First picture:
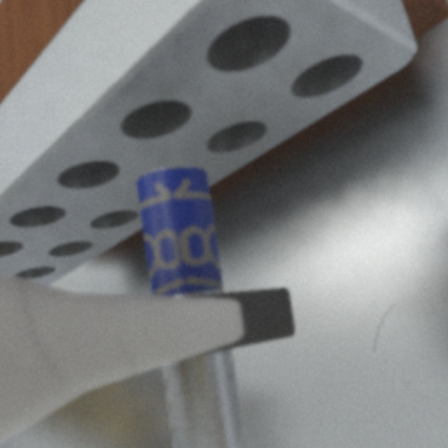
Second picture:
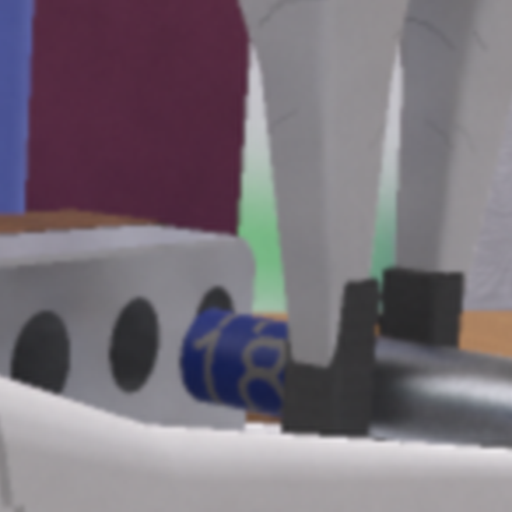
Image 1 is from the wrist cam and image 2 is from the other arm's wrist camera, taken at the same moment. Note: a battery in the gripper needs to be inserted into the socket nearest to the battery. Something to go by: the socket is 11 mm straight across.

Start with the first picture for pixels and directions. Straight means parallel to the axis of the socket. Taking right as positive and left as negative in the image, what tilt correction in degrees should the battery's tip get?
-7°
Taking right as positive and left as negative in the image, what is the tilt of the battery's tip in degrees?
7°
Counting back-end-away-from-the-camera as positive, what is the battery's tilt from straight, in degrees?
6 degrees
